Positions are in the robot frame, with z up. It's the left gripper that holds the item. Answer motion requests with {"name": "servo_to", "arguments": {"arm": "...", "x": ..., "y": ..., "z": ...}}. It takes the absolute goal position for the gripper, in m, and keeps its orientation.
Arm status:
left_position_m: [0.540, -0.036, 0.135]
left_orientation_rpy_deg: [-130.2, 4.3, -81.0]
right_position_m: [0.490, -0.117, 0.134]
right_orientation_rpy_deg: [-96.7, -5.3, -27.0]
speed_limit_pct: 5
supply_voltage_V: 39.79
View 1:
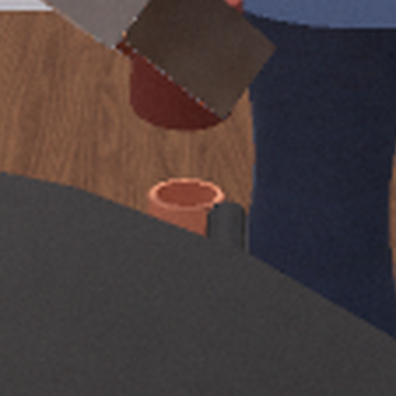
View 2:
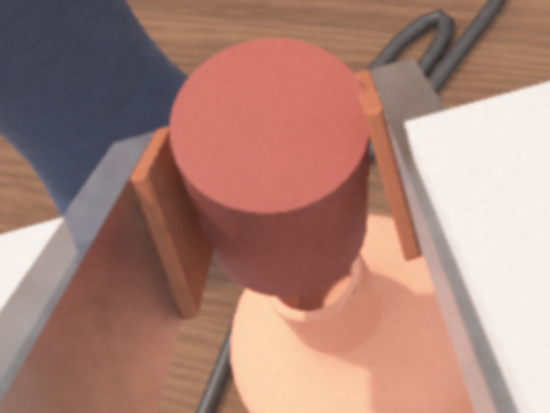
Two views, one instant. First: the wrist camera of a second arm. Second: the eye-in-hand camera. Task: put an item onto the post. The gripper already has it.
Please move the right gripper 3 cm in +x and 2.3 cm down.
{"name": "servo_to", "arguments": {"arm": "right", "x": 0.520, "y": -0.117, "z": 0.111}}
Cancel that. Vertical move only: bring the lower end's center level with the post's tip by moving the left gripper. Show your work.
Now at [0.540, -0.036, 0.135]
Move by [0.000, 0.000, -0.025]
x: 0.540 + 0.000 = 0.540
y: -0.036 + 0.000 = -0.036
z: 0.135 - 0.025 = 0.110
Answer: {"name": "servo_to", "arguments": {"arm": "left", "x": 0.540, "y": -0.036, "z": 0.110}}
